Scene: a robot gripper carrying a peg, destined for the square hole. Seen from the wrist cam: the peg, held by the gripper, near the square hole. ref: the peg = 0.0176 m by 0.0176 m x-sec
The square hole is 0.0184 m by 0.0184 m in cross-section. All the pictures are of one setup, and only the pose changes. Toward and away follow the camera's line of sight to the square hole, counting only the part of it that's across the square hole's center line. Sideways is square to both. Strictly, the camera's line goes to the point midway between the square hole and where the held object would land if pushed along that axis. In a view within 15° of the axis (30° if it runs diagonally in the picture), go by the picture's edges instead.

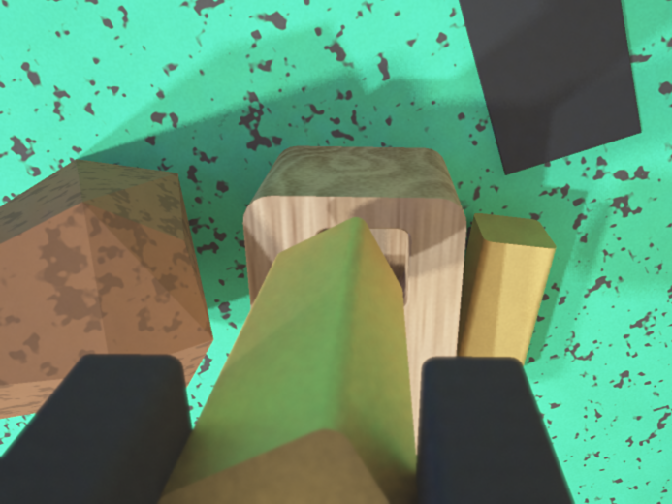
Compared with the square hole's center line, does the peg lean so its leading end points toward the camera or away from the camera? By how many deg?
Away, 4.5°

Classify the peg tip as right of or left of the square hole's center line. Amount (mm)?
Left, 4.2 mm

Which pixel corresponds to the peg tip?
[339, 277]

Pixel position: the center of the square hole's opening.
[362, 271]

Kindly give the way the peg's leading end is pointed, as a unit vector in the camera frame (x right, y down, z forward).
[-0.01, -0.31, 0.95]

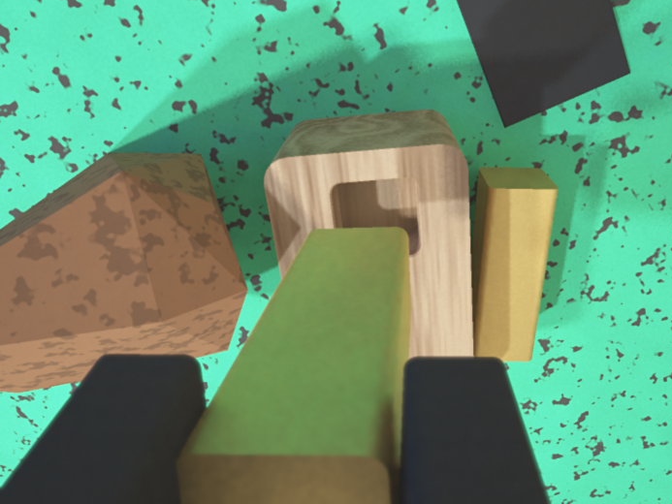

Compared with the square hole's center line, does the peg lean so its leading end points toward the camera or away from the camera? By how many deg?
Away, 3.8°

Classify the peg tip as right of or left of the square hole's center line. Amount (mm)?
Left, 2.9 mm

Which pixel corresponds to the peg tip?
[359, 274]

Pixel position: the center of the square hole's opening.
[377, 220]

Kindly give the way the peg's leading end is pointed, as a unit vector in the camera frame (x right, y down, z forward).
[0.07, -0.32, 0.95]

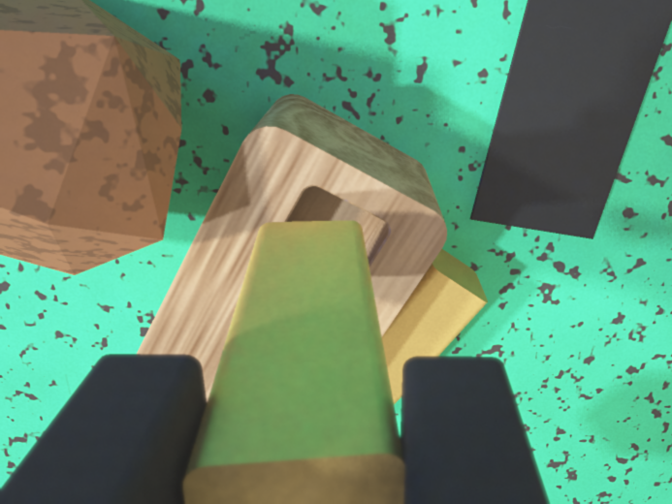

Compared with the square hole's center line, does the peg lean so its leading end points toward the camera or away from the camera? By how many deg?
Away, 2.1°

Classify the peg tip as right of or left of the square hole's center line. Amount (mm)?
Left, 2.3 mm

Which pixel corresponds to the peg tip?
[312, 268]

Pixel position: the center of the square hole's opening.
[329, 243]

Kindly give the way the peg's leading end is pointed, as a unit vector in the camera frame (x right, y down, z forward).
[-0.11, -0.34, 0.93]

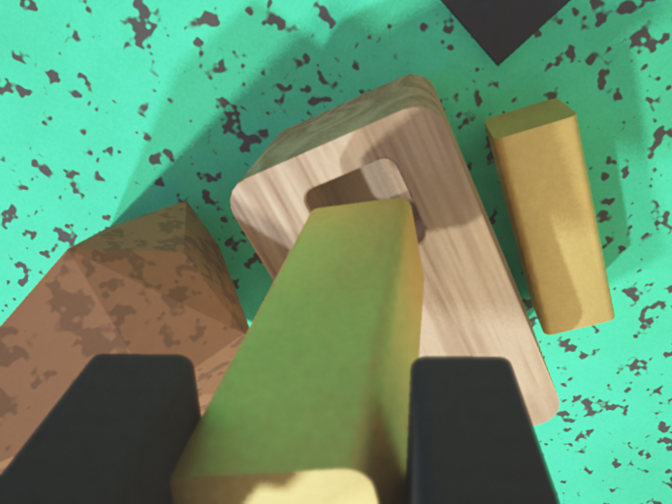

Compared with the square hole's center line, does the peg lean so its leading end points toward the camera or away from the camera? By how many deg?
Toward, 2.3°

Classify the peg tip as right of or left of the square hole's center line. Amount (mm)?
Right, 1.0 mm

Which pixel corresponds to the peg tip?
[367, 249]

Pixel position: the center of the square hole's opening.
[366, 216]

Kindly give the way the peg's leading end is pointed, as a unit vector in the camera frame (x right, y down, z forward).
[0.10, -0.42, 0.90]

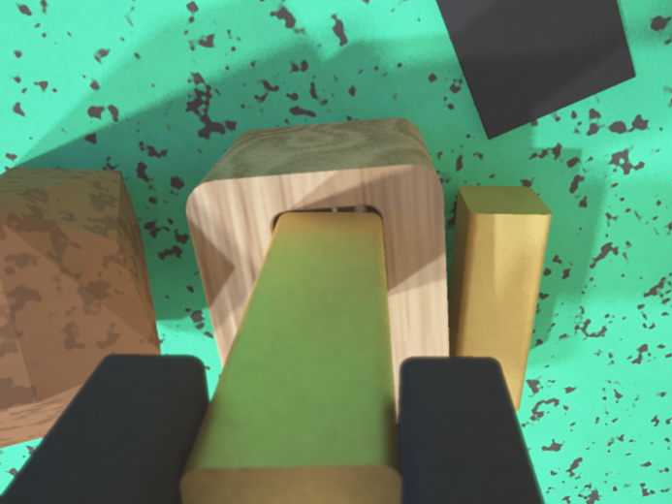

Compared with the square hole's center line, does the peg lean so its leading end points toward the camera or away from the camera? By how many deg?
0.0°

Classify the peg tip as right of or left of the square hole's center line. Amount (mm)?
0.0 mm

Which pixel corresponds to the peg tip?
[331, 259]

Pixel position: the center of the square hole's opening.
[331, 258]

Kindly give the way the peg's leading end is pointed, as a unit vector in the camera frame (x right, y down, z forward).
[-0.04, -0.38, 0.92]

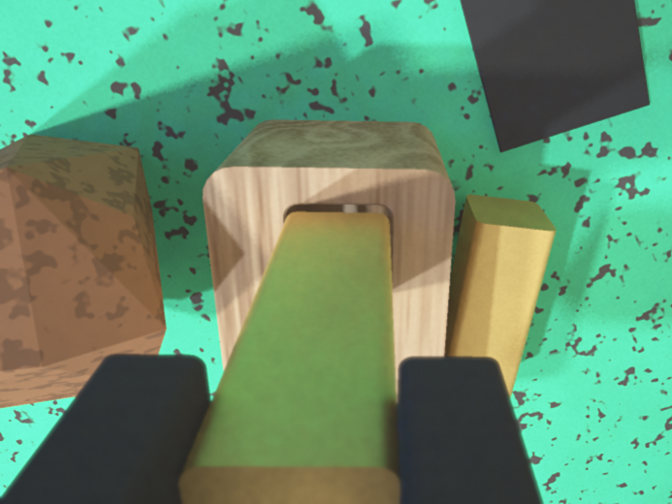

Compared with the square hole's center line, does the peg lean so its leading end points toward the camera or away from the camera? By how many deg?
0.0°

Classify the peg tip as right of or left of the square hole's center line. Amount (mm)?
0.0 mm

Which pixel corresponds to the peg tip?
[338, 259]

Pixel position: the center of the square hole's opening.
[339, 253]

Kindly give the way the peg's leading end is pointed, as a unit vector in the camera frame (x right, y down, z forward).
[-0.01, -0.38, 0.92]

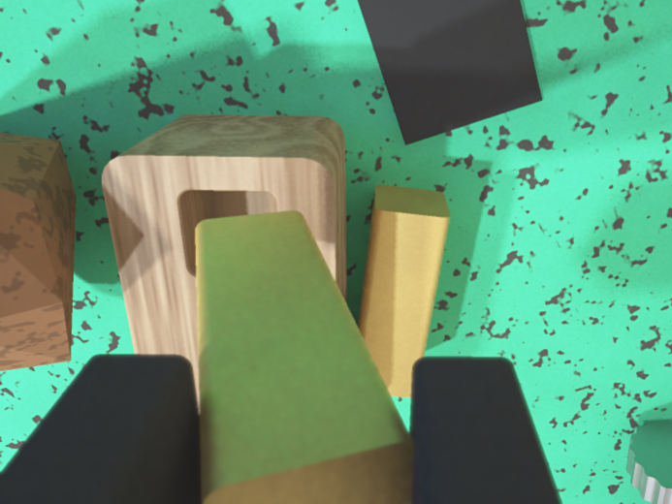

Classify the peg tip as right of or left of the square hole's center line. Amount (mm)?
Right, 5.9 mm

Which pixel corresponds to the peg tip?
[254, 262]

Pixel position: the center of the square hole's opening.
[231, 235]

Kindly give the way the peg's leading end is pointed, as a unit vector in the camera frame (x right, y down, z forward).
[-0.32, -0.37, 0.87]

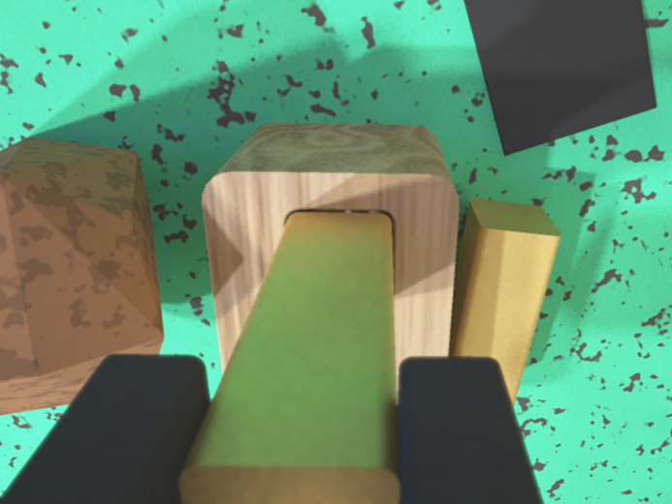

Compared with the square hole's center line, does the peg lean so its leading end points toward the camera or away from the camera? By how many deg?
0.0°

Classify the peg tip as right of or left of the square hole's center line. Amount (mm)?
Left, 0.1 mm

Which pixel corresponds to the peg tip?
[340, 259]

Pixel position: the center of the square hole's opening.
[340, 259]

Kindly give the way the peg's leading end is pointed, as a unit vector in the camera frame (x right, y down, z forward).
[-0.01, -0.38, 0.92]
